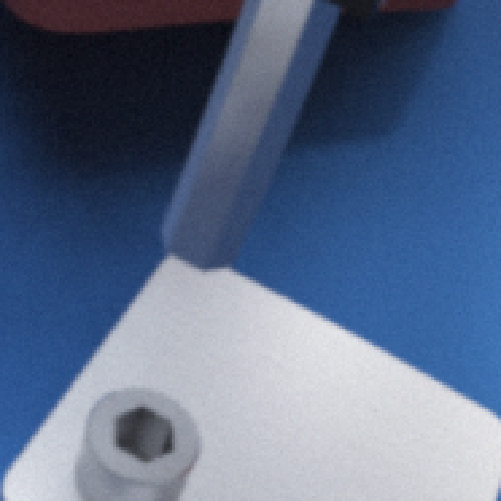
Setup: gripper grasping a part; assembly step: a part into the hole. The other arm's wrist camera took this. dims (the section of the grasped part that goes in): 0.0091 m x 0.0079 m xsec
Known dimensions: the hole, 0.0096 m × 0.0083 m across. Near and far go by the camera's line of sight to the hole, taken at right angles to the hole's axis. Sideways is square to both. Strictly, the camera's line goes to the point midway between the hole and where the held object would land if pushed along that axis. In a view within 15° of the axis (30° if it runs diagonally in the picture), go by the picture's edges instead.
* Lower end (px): (194, 252)
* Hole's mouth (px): (144, 433)
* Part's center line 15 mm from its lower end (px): (241, 137)
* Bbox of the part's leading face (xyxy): [164, 233, 224, 272]
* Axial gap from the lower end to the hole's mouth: 34.5 mm
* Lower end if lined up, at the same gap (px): (200, 262)
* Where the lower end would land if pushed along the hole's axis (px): (139, 425)

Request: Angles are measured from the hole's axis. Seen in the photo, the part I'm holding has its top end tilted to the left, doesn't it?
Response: No

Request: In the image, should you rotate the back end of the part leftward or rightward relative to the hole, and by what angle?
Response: Leftward, 5°

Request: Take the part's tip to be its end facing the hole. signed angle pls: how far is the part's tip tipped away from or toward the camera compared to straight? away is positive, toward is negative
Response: -15°

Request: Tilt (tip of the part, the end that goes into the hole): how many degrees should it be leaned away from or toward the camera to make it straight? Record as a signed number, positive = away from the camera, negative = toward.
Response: 15°
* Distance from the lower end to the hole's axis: 1.5 mm
